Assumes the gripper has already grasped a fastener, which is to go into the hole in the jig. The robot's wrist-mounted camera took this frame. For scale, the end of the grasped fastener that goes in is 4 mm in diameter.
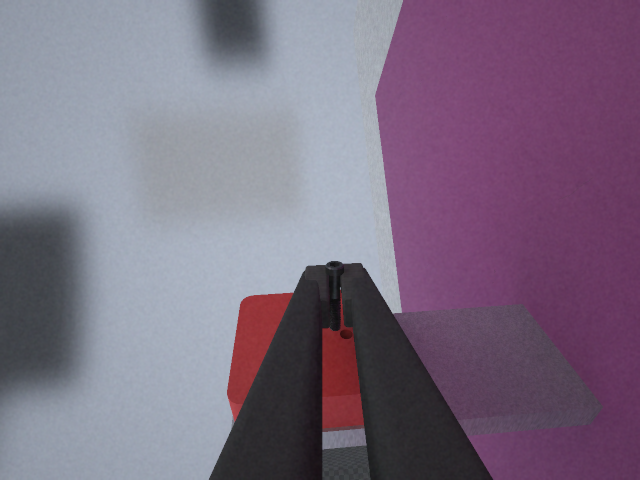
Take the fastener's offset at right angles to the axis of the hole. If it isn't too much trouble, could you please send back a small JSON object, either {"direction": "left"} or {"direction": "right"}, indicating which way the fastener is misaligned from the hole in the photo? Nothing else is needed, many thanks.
{"direction": "left"}
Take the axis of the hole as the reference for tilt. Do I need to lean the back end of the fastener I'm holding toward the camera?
Yes.
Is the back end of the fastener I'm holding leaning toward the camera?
No.
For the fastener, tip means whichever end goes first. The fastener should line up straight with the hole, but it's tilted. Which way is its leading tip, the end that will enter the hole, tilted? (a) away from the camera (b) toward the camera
b
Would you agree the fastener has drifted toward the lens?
No
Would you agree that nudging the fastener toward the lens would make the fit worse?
No
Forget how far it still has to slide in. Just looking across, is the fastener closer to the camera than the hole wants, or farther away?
farther away
